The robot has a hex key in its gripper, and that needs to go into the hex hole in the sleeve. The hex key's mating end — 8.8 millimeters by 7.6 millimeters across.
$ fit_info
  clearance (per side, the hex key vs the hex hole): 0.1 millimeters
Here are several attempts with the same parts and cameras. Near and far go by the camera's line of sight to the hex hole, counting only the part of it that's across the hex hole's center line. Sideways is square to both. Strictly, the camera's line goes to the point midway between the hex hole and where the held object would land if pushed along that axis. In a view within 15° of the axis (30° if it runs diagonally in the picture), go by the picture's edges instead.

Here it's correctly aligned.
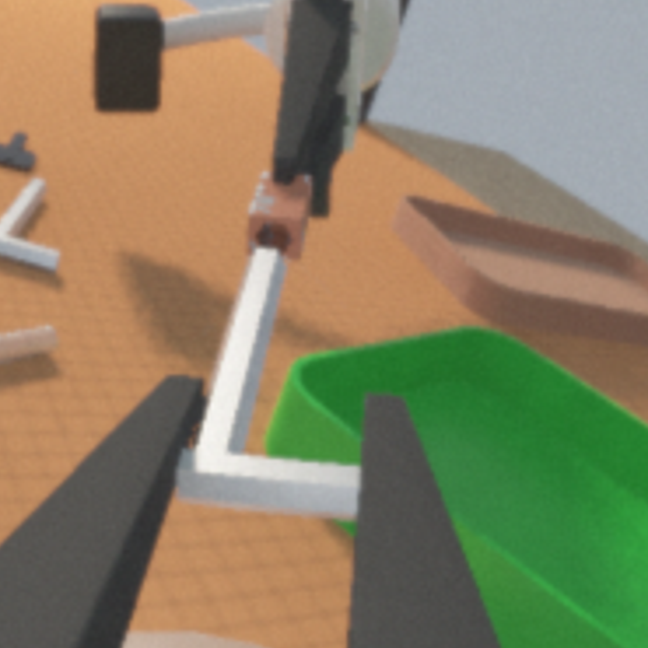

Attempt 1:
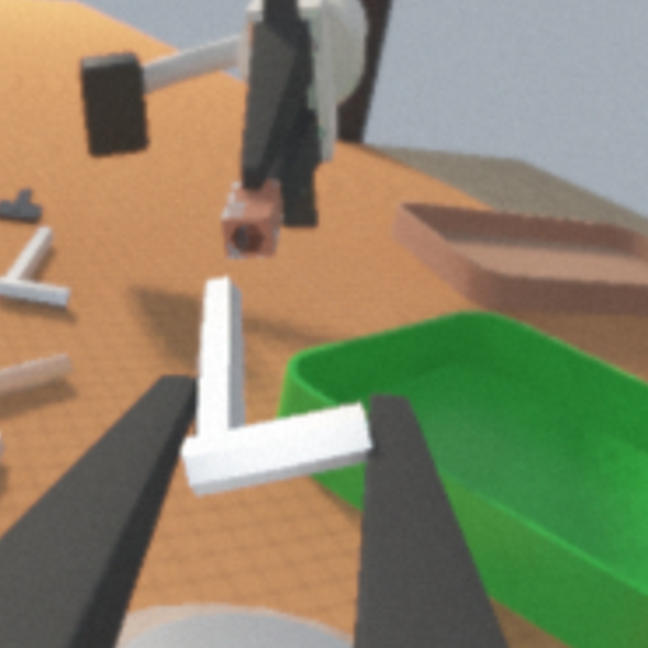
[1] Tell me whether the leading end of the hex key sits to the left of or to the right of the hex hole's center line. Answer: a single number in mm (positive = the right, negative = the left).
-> -2

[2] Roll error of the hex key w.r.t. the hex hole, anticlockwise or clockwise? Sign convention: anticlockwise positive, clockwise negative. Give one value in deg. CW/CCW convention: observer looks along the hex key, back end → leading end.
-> 6

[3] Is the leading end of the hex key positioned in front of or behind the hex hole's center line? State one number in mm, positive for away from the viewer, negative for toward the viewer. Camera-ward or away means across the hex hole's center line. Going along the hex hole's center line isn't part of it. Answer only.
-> 0

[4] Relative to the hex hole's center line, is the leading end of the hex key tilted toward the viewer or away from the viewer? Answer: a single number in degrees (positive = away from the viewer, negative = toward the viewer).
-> 10
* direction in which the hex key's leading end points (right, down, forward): [-0.12, -0.35, 0.93]
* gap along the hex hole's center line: 29 mm

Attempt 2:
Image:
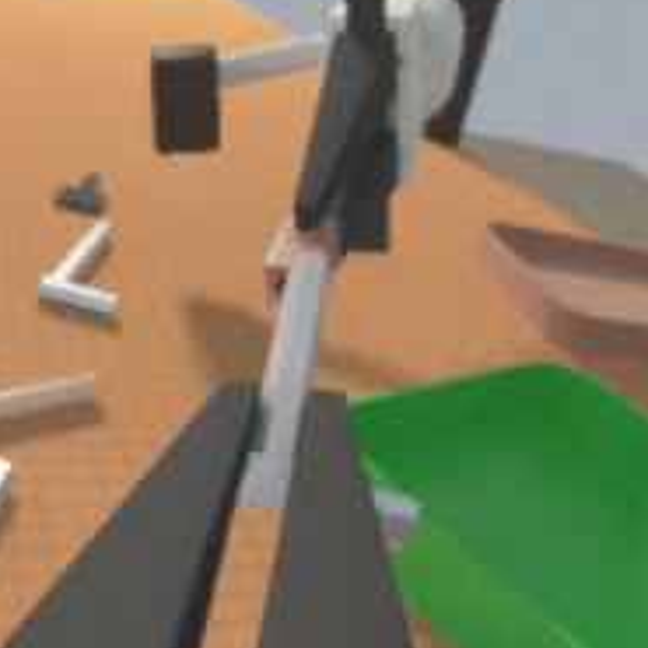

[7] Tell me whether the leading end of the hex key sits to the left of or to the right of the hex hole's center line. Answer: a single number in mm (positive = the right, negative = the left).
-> 2

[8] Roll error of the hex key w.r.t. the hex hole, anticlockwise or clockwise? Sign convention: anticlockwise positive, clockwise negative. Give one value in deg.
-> -22

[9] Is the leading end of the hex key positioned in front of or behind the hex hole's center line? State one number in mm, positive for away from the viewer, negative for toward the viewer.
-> -8
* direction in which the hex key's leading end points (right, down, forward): [0.06, -0.50, 0.86]
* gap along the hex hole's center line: 2 mm
